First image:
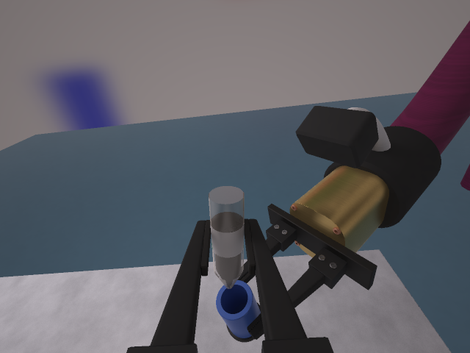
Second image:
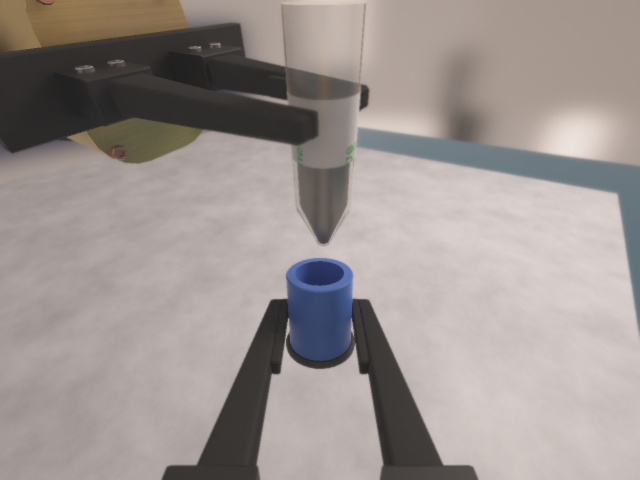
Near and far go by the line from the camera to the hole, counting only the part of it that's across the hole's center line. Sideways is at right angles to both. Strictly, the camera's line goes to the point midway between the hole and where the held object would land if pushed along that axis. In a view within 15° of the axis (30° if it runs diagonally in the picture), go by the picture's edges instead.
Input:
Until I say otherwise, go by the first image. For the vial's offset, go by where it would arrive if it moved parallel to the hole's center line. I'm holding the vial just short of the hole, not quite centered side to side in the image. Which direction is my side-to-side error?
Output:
Rightward.
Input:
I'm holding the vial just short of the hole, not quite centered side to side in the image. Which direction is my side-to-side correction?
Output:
Leftward.
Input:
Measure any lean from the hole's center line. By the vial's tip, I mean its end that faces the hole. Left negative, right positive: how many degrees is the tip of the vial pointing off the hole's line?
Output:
-17°
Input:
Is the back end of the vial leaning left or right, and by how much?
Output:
Right, 17°
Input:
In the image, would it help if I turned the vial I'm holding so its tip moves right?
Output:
Yes
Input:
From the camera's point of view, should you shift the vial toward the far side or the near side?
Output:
The near side
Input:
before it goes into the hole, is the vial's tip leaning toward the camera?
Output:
yes
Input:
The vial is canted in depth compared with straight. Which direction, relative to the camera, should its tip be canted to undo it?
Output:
Away from the camera
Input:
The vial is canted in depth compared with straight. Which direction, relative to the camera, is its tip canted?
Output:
Toward the camera
